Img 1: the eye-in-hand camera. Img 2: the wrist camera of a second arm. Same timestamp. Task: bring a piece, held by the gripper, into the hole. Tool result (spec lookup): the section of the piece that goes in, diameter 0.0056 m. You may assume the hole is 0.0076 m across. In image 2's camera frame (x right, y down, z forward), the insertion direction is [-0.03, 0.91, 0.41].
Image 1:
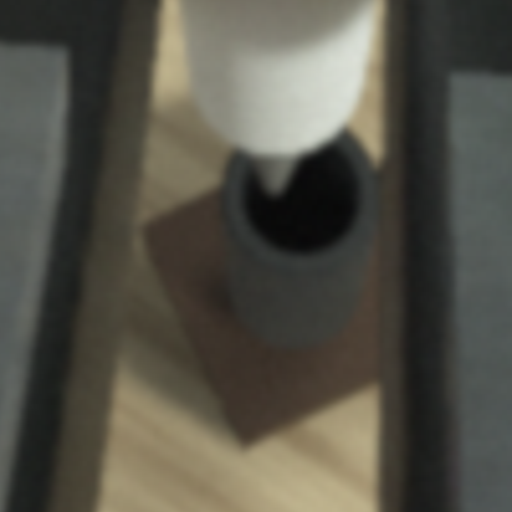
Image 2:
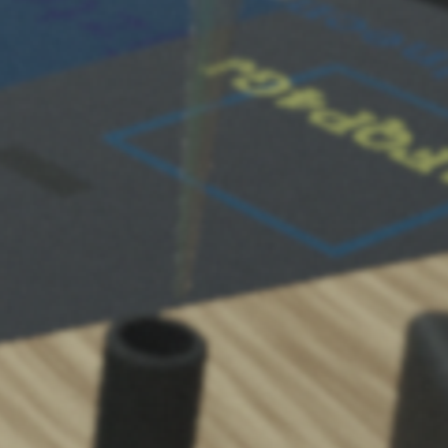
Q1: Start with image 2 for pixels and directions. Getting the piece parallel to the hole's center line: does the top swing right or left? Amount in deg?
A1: 0°

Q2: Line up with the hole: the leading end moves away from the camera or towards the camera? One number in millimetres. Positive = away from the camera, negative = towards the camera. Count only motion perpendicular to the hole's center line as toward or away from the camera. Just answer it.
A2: 0.6

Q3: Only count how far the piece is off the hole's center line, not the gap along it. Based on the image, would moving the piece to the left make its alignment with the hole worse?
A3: No

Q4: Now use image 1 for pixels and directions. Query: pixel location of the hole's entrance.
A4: x=301, y=193

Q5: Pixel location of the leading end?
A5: x=273, y=183

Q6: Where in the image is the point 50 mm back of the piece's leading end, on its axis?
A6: x=275, y=46

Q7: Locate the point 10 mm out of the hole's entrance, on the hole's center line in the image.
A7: x=302, y=172

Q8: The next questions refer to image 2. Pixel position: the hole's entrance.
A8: x=156, y=337

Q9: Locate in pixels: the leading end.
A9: x=179, y=296

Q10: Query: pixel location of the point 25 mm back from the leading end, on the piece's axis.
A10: x=210, y=50

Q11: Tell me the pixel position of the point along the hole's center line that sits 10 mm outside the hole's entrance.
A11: x=168, y=244

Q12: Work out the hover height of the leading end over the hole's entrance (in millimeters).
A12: 5.1 mm

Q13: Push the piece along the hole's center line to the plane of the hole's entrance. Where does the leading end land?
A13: x=173, y=342

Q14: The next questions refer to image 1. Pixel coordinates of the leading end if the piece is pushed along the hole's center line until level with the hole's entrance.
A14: x=273, y=194
